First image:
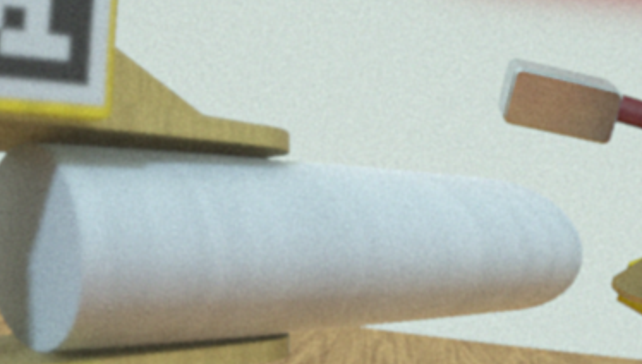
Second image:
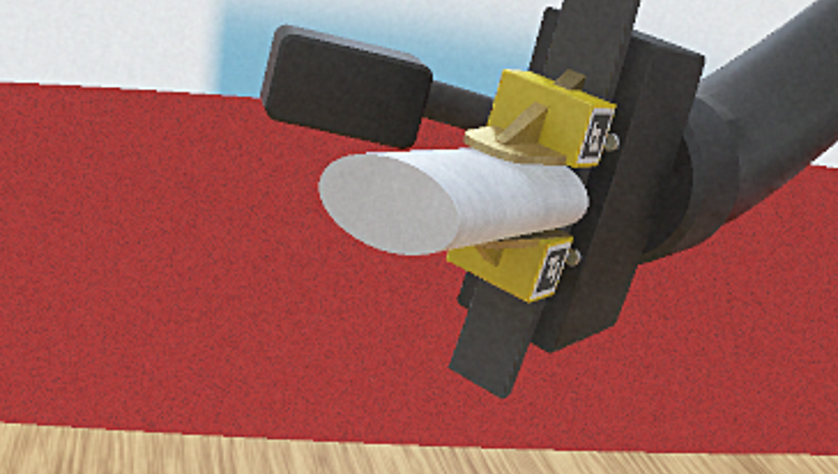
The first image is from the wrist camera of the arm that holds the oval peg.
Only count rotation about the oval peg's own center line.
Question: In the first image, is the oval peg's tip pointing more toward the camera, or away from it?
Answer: away

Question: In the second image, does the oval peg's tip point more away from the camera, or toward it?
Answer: toward

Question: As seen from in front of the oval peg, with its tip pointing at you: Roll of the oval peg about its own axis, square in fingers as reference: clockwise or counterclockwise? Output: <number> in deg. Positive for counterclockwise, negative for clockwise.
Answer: 6.7
